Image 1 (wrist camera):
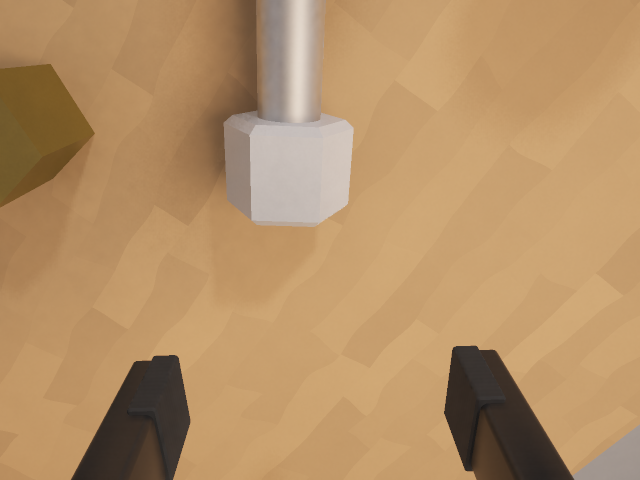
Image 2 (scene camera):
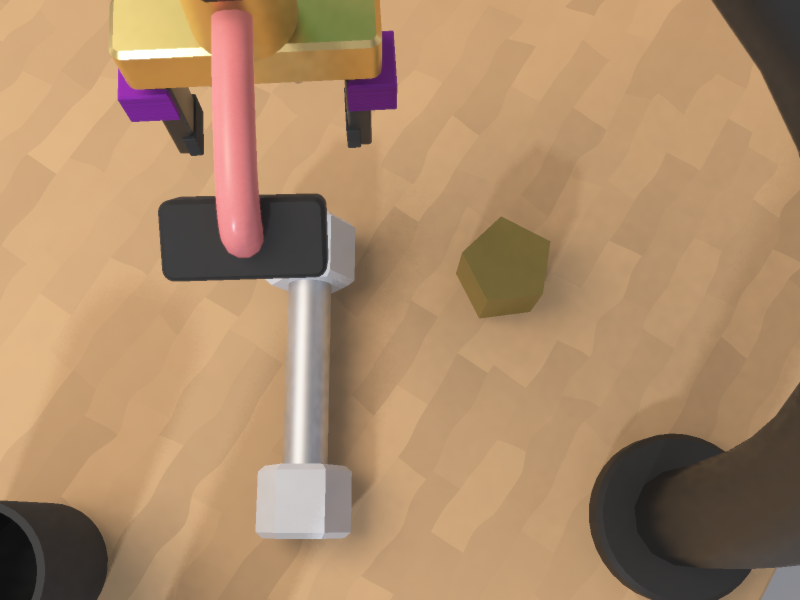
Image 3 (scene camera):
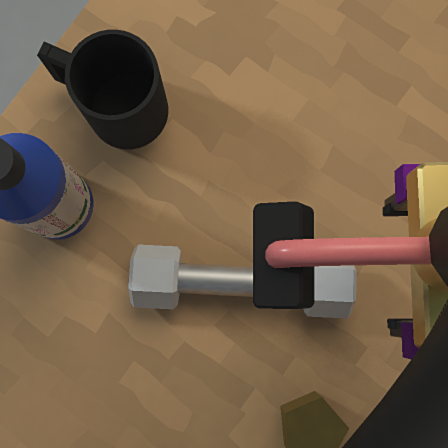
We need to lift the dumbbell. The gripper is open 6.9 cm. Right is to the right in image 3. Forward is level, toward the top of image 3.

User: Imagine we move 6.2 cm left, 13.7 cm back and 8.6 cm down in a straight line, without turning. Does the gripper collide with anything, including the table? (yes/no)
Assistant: yes
